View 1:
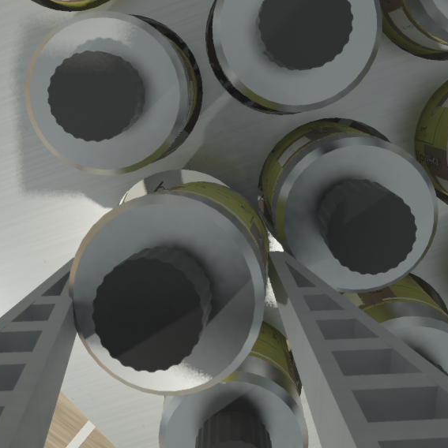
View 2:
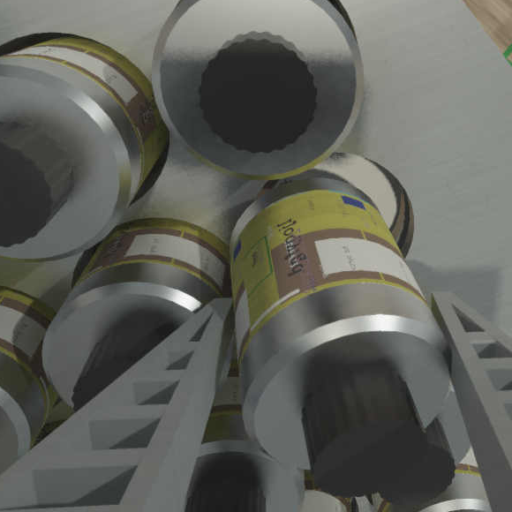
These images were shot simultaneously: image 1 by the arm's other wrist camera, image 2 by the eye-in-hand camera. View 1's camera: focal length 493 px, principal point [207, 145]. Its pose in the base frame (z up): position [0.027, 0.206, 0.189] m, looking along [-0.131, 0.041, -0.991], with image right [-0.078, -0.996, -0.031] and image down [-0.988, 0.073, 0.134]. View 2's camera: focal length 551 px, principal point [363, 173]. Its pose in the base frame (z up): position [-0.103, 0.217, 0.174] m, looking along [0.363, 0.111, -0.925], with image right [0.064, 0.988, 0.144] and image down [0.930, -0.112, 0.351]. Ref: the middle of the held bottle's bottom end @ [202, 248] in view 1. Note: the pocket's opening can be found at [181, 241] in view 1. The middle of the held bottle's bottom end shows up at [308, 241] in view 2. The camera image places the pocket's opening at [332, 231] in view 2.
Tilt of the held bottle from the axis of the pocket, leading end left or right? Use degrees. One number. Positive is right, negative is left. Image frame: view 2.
-5.6
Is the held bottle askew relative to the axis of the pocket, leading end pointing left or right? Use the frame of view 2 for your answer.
left
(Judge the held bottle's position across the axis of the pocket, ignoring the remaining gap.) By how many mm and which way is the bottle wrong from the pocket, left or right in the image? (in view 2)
7 mm left
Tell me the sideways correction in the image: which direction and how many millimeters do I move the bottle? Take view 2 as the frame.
Right, 7 mm
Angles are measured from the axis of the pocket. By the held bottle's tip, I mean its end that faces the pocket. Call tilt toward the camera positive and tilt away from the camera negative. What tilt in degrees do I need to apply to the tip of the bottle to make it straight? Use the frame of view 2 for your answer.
-9.5°
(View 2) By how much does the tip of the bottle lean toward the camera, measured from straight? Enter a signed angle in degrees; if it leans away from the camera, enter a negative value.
9.5°
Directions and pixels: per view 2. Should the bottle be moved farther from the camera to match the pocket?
Yes
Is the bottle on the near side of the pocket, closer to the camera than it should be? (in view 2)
Yes
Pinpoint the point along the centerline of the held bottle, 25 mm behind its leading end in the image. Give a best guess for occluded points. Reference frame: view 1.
[188, 264]
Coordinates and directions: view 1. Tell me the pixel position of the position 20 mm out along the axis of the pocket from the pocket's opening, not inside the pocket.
[175, 262]
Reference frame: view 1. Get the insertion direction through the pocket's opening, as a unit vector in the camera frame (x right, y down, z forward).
[0.03, -0.13, 0.99]
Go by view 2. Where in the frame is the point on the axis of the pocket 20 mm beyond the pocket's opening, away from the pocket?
[339, 265]
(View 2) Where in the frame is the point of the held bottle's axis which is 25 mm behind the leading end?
[325, 300]
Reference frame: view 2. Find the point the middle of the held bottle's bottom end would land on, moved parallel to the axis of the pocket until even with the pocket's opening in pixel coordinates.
[307, 232]
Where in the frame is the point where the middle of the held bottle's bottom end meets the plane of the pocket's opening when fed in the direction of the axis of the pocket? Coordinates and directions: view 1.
[202, 242]
